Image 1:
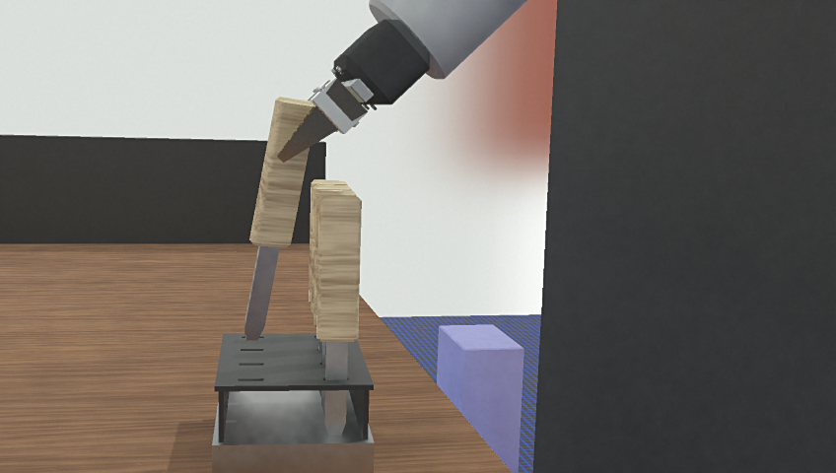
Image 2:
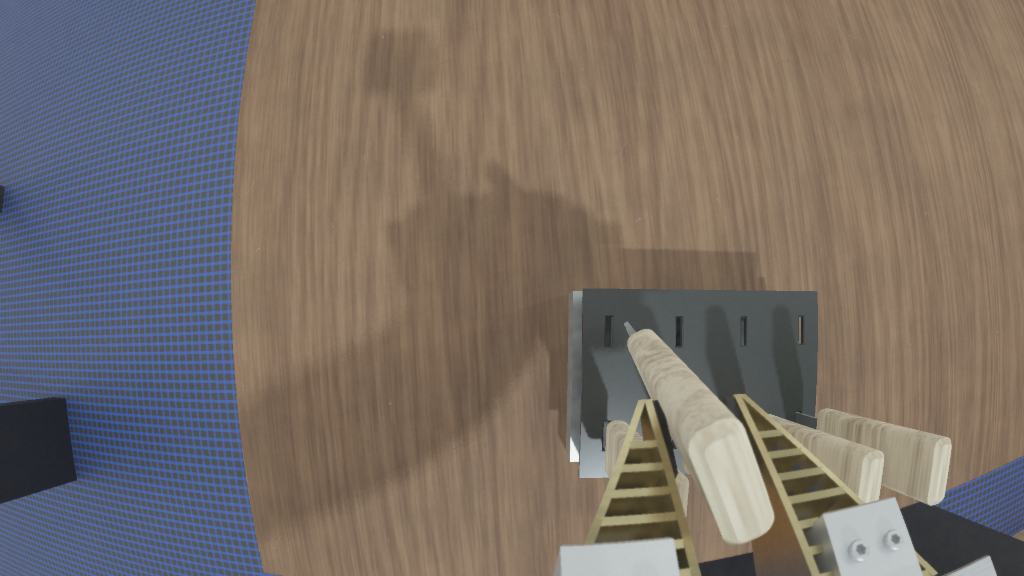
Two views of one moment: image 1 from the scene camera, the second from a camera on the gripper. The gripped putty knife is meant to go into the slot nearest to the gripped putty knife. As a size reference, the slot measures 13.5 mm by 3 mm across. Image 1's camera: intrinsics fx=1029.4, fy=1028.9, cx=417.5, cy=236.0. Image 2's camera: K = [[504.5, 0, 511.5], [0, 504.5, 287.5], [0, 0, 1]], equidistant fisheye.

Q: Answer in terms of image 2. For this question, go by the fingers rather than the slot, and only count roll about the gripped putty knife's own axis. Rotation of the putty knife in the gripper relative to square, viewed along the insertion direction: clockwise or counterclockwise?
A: Counterclockwise
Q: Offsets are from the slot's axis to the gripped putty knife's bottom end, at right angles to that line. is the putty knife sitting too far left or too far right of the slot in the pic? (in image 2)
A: too far right
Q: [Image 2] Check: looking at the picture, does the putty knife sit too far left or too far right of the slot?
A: Too far right
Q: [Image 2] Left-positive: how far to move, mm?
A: 4.6 mm
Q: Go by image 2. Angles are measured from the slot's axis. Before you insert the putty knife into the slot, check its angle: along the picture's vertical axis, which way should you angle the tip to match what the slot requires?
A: Down
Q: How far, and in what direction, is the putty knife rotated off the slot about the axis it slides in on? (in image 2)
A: 27 degrees counterclockwise
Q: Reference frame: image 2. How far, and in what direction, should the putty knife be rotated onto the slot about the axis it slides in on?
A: 27 degrees clockwise
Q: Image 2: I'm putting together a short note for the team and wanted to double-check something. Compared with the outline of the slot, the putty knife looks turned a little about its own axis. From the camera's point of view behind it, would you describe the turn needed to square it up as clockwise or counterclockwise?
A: Clockwise
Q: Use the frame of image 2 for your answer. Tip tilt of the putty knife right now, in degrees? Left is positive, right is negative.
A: -5°
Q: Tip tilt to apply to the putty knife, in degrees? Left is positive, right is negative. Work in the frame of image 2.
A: +5°
